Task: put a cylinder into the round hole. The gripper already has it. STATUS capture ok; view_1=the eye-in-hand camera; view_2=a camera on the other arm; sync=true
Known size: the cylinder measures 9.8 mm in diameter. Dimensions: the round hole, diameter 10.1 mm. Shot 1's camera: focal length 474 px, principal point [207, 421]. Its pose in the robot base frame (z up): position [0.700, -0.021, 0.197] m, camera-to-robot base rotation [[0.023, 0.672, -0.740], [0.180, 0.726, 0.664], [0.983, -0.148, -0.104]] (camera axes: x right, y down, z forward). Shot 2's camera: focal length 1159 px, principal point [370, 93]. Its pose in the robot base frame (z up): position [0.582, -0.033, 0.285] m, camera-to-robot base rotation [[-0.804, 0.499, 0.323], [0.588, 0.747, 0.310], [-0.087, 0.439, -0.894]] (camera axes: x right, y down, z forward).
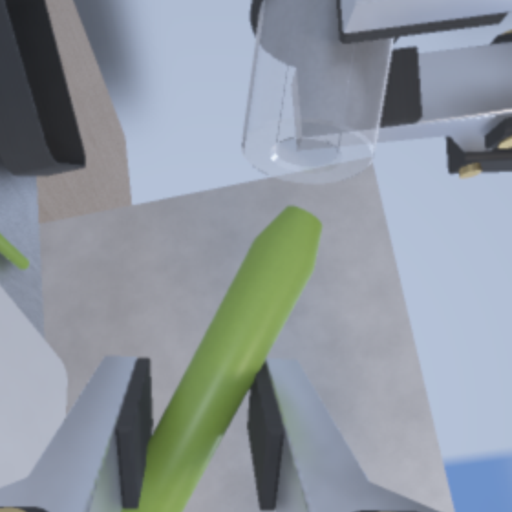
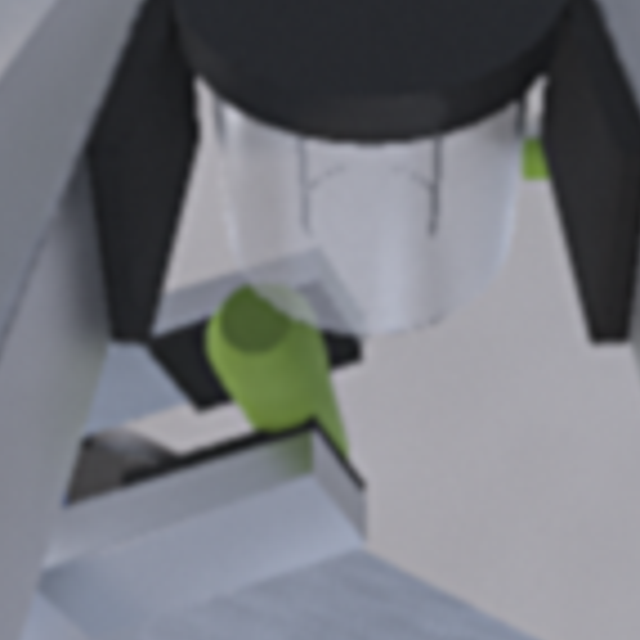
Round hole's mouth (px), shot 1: [305, 156]
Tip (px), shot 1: [303, 217]
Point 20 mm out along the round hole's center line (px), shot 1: [286, 282]
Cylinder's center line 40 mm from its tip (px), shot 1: [175, 458]
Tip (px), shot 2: [255, 318]
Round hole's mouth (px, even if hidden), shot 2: [370, 219]
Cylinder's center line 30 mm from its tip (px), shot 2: [288, 397]
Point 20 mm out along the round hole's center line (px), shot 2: [370, 371]
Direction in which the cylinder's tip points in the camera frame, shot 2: [-0.03, -0.45, -0.89]
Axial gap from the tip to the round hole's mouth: 13 mm
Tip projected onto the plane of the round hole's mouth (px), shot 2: [243, 217]
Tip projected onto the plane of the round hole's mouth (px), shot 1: [317, 126]
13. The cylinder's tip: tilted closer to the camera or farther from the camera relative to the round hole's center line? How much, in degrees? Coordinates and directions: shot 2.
Closer, 20 degrees
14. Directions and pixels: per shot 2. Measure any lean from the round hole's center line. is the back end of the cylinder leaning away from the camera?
yes
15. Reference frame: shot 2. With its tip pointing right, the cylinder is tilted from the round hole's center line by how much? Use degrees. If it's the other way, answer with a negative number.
-3
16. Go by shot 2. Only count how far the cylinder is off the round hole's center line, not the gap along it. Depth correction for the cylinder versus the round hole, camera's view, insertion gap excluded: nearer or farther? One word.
nearer
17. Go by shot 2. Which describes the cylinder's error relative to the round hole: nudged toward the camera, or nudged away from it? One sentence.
It's nudged away from the camera.
